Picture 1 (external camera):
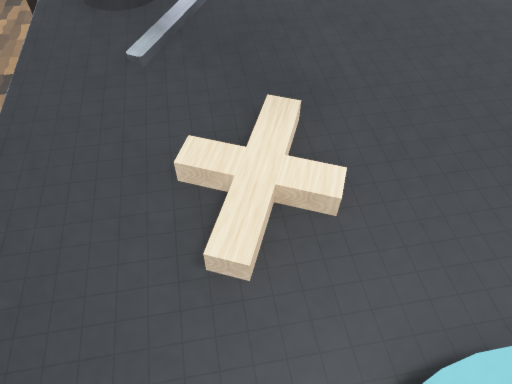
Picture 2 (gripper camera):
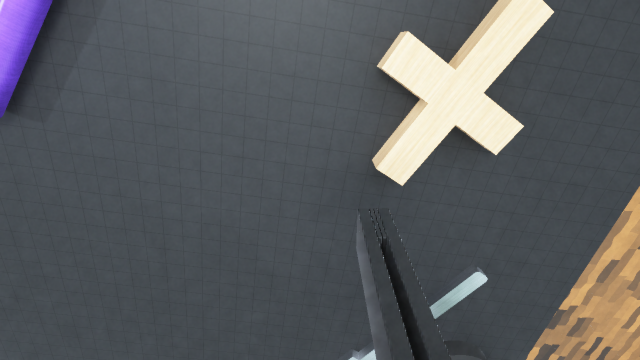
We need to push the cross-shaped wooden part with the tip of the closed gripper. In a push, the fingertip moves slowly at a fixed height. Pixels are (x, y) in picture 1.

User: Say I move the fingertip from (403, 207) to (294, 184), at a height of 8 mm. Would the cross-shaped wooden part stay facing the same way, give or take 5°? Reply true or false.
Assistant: true
